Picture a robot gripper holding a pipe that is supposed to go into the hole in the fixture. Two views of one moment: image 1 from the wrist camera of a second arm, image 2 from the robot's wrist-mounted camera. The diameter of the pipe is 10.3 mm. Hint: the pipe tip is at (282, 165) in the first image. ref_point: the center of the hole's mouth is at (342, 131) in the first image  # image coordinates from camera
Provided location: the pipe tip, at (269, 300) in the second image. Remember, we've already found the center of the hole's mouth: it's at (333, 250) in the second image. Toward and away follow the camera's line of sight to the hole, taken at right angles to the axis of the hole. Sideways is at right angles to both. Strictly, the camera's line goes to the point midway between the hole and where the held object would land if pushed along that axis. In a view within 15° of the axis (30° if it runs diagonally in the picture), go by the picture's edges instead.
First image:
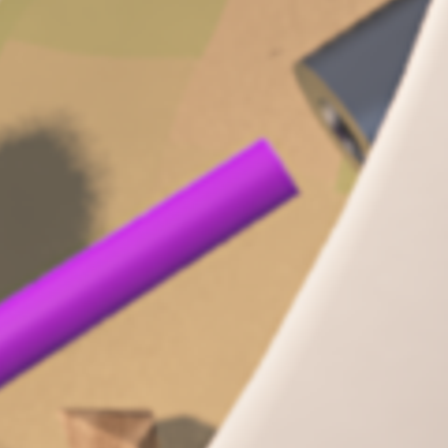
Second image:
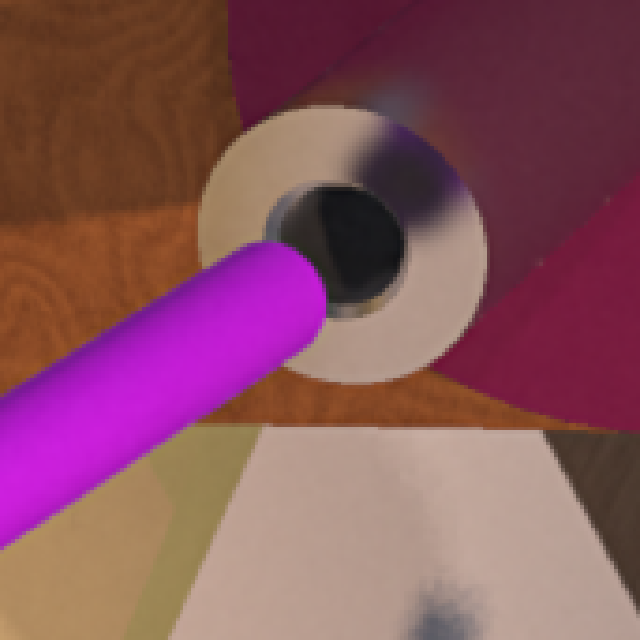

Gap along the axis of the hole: 10 mm
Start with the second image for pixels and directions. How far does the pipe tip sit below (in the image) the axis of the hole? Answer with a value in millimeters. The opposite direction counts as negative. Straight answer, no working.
0
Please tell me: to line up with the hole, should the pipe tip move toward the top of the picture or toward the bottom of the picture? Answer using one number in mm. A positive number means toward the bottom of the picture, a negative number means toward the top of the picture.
0
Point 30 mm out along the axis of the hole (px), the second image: (128, 425)
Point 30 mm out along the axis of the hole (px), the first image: (173, 247)
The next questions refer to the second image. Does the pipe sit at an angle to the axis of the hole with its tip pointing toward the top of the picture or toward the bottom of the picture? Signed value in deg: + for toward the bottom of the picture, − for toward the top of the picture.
6
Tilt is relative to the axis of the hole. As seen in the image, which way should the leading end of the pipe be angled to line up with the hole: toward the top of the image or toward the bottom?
top
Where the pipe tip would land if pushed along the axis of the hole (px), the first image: (338, 126)
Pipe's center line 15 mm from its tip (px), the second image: (152, 375)
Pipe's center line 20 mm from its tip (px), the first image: (165, 240)
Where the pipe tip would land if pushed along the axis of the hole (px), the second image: (337, 242)
